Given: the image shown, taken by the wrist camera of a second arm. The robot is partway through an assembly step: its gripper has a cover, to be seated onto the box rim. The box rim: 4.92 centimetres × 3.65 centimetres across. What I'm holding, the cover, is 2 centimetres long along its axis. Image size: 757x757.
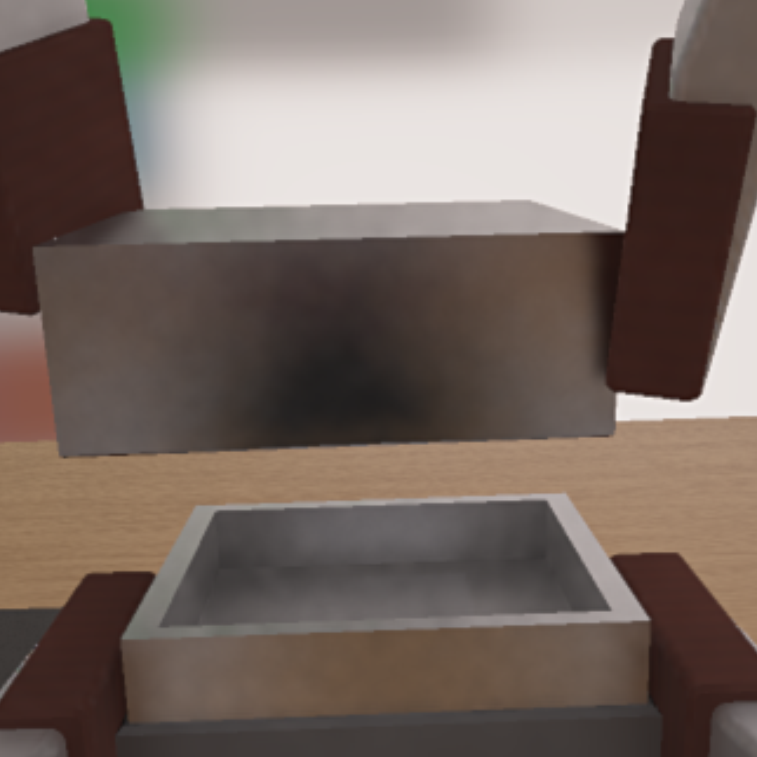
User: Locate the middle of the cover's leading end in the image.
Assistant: (339, 389)
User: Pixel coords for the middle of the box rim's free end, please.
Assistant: (383, 553)
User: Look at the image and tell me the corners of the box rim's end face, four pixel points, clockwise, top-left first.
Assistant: (195, 505), (565, 493), (650, 620), (120, 639)
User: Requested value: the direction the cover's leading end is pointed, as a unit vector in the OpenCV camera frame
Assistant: [0.02, 0.96, 0.27]
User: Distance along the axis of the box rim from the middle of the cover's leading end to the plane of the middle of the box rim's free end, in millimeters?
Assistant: 16.9 mm
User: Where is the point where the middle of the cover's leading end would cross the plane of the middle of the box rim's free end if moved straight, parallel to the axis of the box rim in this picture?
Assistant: (345, 522)
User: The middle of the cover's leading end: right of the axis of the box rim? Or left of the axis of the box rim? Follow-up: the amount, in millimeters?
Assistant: Left, 4.4 mm
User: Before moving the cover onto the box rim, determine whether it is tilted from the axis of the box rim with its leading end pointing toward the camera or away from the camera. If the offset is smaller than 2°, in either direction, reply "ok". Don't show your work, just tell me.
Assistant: Away
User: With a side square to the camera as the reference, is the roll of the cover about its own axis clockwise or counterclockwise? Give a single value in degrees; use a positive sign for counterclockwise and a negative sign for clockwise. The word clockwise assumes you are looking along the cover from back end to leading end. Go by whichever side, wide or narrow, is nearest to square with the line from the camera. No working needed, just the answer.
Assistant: 0
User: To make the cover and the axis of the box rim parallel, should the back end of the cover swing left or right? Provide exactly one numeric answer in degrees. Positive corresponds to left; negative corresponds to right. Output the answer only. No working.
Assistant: 0
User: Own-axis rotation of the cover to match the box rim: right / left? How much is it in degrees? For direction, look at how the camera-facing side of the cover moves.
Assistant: Left, 2°
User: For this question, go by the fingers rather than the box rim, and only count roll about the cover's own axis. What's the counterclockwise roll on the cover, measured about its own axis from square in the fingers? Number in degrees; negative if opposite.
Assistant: +19
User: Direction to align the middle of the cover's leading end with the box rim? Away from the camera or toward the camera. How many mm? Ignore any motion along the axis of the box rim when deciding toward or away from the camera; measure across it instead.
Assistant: Toward, 10.2 mm
